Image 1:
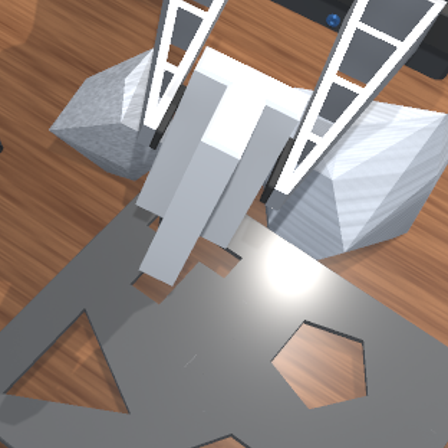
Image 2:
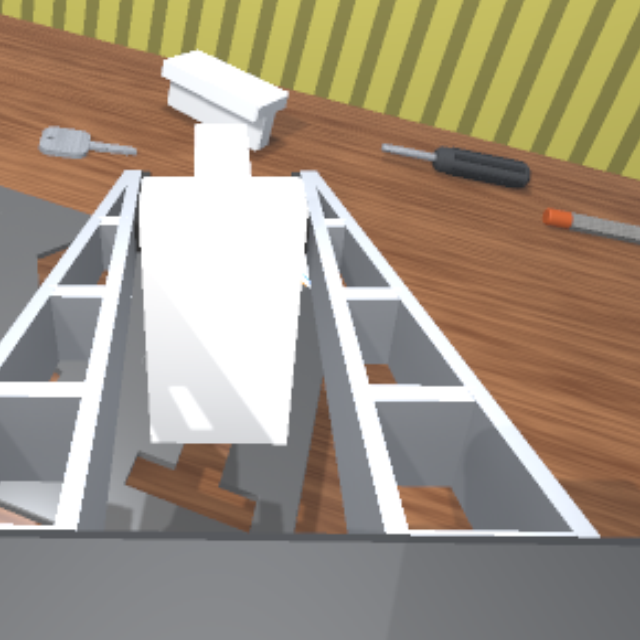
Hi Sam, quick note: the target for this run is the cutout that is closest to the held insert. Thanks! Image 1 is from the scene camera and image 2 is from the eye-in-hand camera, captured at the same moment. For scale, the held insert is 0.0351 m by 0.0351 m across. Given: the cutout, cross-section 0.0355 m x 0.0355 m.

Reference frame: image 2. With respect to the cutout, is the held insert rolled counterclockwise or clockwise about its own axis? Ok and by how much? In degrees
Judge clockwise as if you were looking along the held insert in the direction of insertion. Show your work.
Across its tip, its midline runs from (159, 391) to (276, 392)
Matched to the cutout, that would run from (163, 378) to (275, 405)
So it's rolled about 16° counterclockwise
=> Counterclockwise, 16°
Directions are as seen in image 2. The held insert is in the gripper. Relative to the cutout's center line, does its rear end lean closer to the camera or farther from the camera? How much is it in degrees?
Closer, 4°
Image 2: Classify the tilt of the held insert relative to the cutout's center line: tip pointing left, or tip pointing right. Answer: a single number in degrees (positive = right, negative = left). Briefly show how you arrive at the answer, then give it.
Tip at (218, 391)
50 mm back along its center line: (220, 252)
If it were straight, that would be at (255, 250)
The difference has a component of 32.7 px left
At about 4.05 px/mm, that's 32.7 / 4.05 = 8.1 mm
Its rear end leans asin(8.1 / 50) = 9° that way, so its tip points right
=> 9
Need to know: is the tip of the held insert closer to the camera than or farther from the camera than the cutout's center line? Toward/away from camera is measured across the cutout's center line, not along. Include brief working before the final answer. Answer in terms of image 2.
Image 2: tip at (218, 391), cutout at (203, 455)
Image 1: tip at (173, 241), cutout at (174, 262)
Let g be the gap along the axis, d the offset away from image 2's camera, and s the offset to the right in image 2
s ≈ -0.7 mm
In image 2 it looks 16.8 mm out along the axis: 0.63 g + 0.78 d = 16.8
In image 1 it looks 6.9 mm out along the axis: 0.55 g - 0.75 d + 0.36 s = 6.9
Solving: g = 20.2 mm, d = 5.3 mm
=> Farther
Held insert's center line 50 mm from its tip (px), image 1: (214, 159)
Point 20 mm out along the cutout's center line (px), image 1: (179, 230)
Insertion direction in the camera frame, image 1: [-0.06, 0.60, 0.80]
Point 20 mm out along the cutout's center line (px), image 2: (216, 407)
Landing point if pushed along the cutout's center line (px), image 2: (205, 439)
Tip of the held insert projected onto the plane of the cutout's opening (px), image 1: (168, 273)
